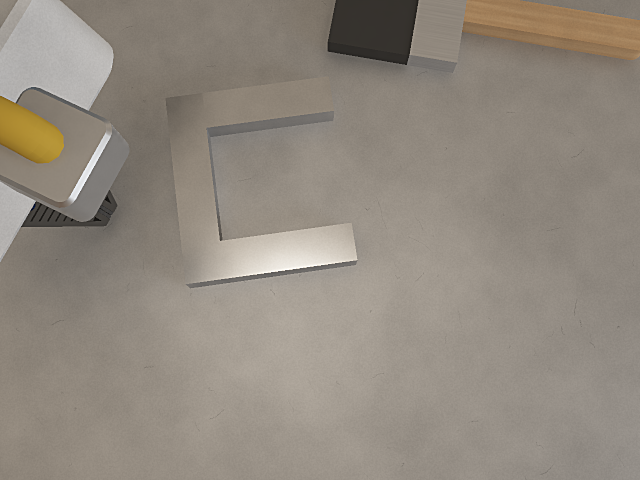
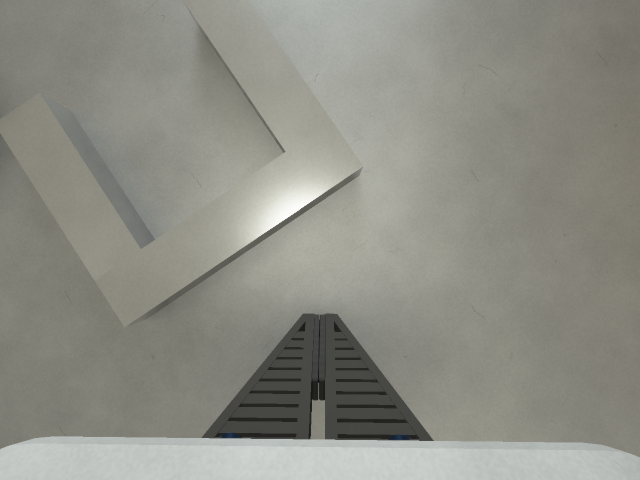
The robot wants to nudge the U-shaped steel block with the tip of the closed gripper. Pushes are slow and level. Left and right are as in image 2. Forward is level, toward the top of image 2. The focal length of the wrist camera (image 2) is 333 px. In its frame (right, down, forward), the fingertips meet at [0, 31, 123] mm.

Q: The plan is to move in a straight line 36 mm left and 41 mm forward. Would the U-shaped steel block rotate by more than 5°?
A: No

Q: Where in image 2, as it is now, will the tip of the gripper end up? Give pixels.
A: [224, 212]
